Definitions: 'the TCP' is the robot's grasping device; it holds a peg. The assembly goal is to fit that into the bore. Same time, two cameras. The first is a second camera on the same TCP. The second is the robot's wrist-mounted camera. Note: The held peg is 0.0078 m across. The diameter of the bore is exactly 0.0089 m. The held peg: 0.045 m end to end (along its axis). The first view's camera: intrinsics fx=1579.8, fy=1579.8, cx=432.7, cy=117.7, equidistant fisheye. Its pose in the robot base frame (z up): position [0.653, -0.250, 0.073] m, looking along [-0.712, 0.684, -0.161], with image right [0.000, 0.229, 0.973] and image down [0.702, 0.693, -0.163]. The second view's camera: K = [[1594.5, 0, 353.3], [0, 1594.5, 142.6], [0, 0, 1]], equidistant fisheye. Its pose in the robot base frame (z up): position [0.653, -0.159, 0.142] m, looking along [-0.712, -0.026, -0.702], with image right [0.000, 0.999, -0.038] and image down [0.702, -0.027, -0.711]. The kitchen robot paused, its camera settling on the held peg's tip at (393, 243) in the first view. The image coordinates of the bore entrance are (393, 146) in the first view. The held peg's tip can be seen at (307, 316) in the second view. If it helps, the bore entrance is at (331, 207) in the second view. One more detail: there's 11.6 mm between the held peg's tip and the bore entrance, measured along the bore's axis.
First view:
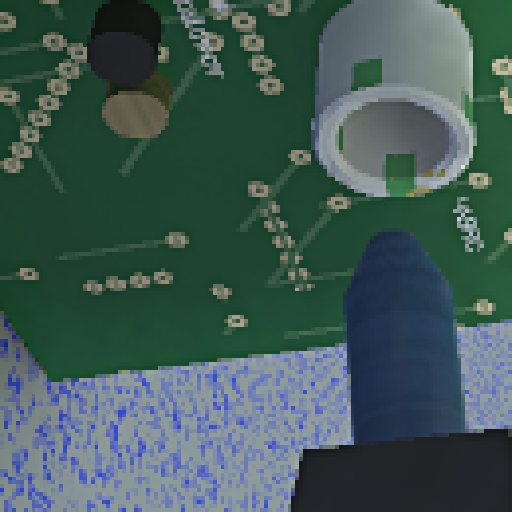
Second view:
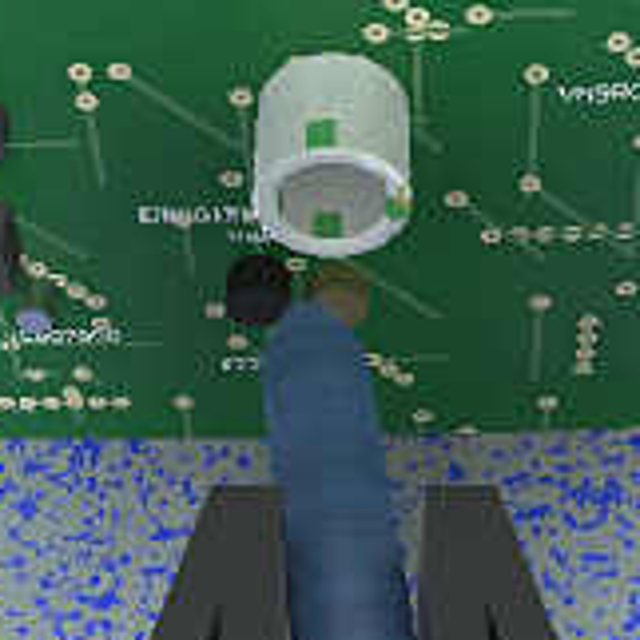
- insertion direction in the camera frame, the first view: [0.00, -0.70, 0.71]
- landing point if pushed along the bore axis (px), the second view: (309, 202)
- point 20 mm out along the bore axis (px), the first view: (388, 351)
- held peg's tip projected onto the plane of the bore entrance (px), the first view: (395, 130)
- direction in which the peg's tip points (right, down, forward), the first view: [-0.09, -0.77, 0.63]

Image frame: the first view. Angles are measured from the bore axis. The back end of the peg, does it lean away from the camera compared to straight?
Yes

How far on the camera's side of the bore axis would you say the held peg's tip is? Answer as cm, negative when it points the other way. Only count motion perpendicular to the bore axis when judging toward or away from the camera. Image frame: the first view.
0.2

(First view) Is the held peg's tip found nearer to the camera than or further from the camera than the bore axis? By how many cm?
nearer, 0.2 cm
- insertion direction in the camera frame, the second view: [0.00, -0.70, 0.71]
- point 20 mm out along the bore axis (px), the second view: (329, 412)
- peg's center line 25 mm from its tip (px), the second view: (347, 599)
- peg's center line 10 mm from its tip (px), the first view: (403, 362)

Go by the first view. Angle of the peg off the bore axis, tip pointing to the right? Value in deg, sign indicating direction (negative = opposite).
-5

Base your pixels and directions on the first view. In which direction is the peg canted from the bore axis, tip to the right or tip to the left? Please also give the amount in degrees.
left, 5 deg
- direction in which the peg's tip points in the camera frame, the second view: [-0.12, -0.65, 0.75]
